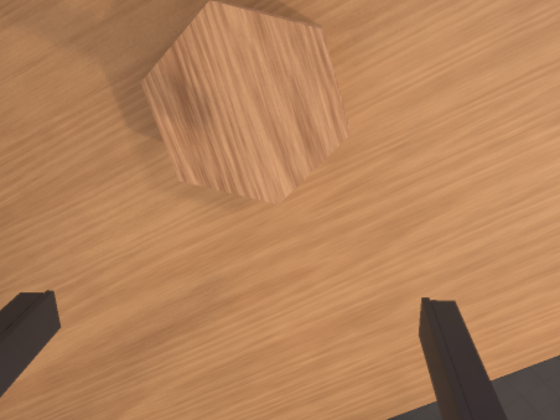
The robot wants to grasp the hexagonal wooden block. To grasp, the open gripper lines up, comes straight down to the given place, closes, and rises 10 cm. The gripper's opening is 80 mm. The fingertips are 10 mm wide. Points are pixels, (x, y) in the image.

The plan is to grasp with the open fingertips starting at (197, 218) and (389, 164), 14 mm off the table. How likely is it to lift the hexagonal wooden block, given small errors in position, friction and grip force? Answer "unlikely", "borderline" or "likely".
unlikely
